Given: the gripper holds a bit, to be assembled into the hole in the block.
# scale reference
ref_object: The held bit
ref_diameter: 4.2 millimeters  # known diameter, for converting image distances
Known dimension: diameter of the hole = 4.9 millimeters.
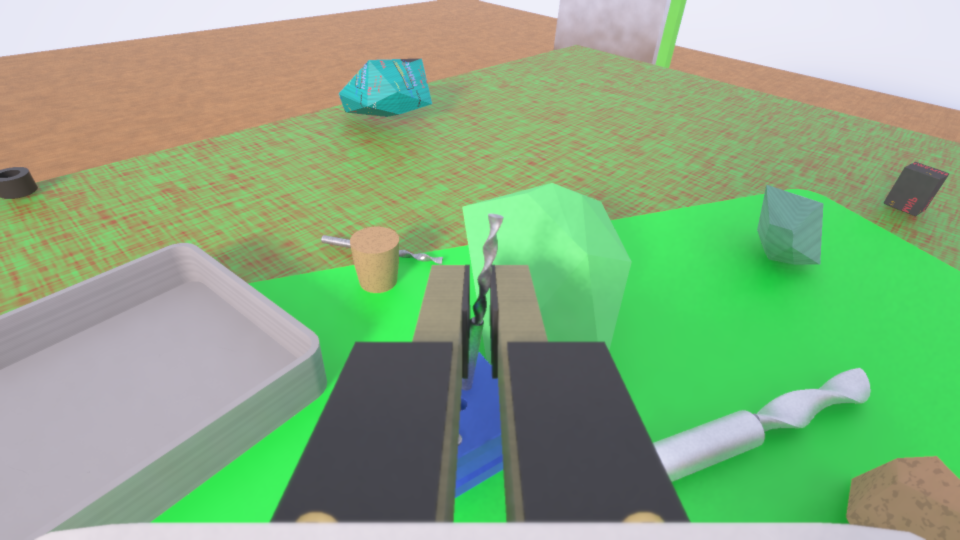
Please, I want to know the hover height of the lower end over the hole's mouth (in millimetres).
0.3
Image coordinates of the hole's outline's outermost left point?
[452, 403]
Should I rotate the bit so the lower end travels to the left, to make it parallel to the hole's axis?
No
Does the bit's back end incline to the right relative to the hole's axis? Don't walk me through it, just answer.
Yes
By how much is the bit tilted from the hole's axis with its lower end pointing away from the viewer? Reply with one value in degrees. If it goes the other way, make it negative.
-1
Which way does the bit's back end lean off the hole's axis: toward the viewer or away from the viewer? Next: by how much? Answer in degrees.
1° away
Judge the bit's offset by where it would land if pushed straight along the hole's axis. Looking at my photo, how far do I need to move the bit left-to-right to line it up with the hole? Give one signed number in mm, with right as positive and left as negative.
-1.7 mm
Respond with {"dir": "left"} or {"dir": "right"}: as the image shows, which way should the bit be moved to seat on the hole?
{"dir": "left"}
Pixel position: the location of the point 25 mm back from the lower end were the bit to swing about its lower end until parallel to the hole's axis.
[468, 331]
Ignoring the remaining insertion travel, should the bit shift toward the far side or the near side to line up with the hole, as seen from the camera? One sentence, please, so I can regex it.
It should shift toward the near side.
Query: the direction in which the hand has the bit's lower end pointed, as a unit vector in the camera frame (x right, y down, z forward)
[-0.13, 0.80, 0.58]
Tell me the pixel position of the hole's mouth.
[459, 404]
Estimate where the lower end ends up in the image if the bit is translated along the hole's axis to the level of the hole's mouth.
[465, 386]
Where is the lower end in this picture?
[465, 386]
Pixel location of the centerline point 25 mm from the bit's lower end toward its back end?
[475, 331]
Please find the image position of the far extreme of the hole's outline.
[460, 397]
